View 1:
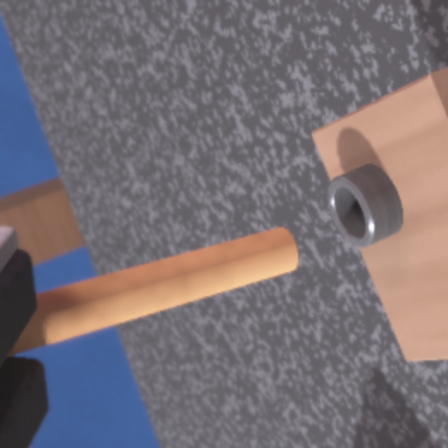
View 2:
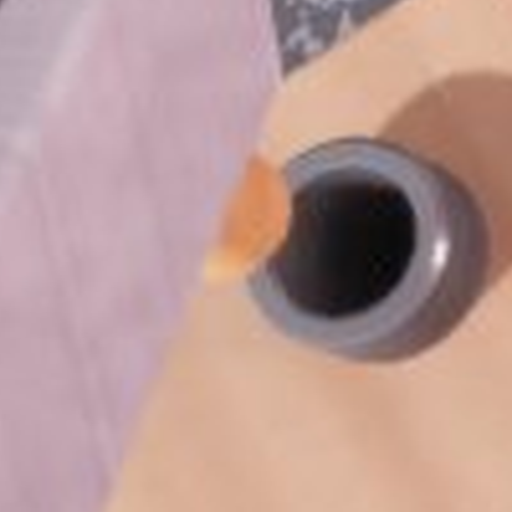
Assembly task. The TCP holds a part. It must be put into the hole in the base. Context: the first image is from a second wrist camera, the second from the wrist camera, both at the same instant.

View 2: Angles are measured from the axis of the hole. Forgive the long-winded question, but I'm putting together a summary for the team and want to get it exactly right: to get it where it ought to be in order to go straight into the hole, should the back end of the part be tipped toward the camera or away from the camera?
Away
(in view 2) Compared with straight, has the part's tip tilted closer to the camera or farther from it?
Farther from the camera.
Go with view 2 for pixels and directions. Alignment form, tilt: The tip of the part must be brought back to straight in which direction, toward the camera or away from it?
The tip must be brought back 7° toward the camera.
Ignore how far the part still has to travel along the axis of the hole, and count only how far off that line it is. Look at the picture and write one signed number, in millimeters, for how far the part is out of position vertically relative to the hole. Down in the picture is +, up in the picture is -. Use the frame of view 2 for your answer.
+1 mm
